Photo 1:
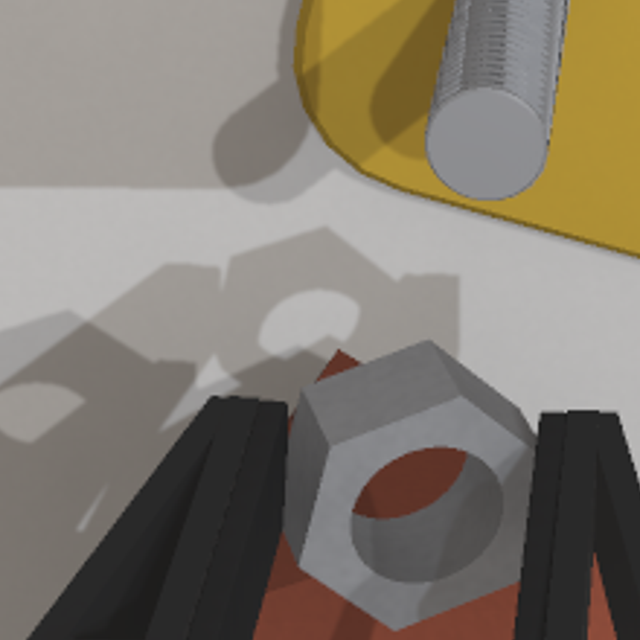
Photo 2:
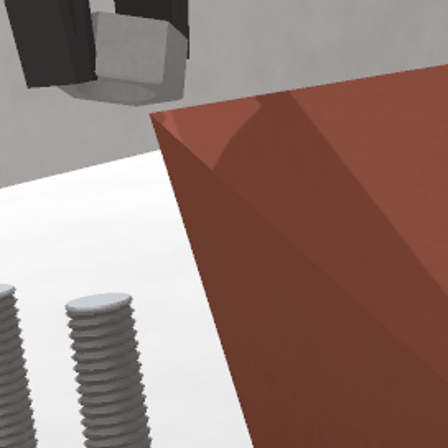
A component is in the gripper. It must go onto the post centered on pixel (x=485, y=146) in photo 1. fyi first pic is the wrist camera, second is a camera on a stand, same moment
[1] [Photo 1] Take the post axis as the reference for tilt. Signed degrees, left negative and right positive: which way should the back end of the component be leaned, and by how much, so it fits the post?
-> -20.8°
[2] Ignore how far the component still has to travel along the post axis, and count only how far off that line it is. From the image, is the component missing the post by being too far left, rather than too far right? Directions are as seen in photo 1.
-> Yes
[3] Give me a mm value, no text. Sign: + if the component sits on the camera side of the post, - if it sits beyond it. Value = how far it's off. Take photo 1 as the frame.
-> -9
